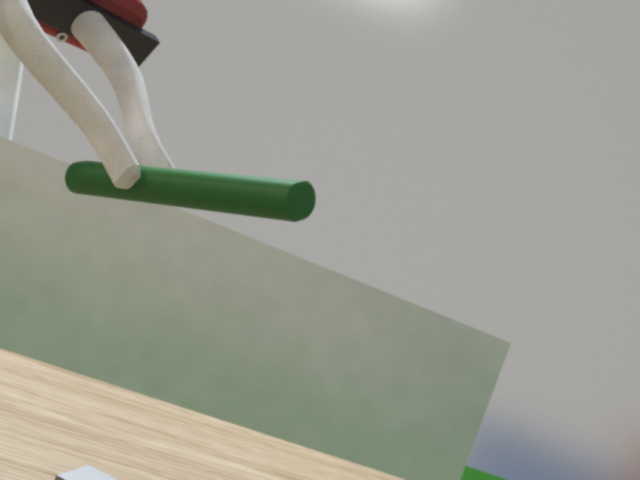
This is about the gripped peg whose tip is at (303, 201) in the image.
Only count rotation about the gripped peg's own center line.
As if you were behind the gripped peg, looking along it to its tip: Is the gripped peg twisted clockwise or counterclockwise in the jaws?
Clockwise
